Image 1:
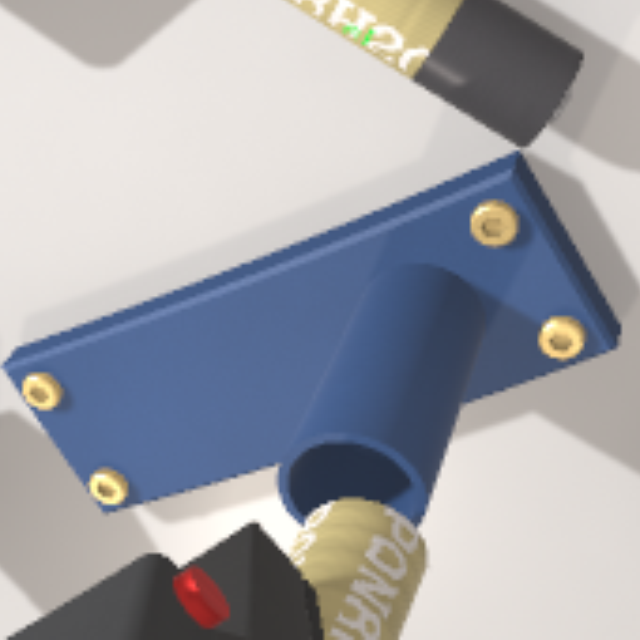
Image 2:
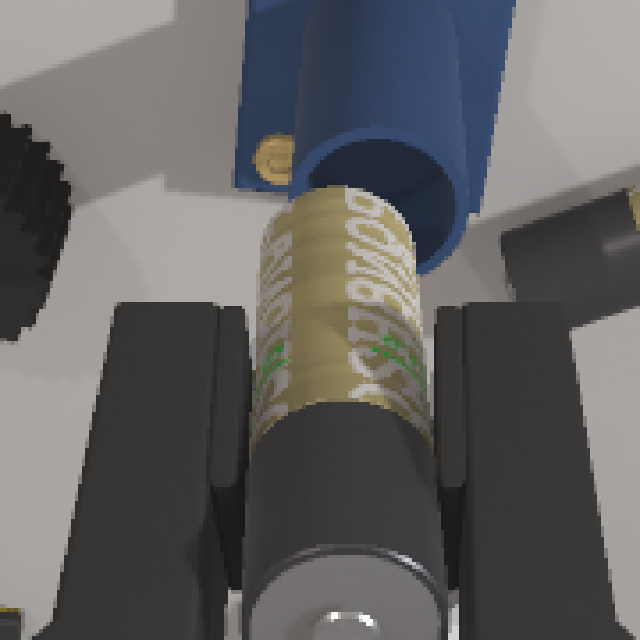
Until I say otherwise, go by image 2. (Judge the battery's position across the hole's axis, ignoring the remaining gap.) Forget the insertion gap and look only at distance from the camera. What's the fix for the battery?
Move it toward the camera.
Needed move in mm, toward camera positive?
1 mm
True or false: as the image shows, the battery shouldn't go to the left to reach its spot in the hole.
True
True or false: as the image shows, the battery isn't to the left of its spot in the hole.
False
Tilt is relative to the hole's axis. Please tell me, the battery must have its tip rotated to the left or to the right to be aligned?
To the right.
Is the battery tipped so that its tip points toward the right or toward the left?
Its tip points toward the left.
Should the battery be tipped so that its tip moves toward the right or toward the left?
Its tip should move toward the right.
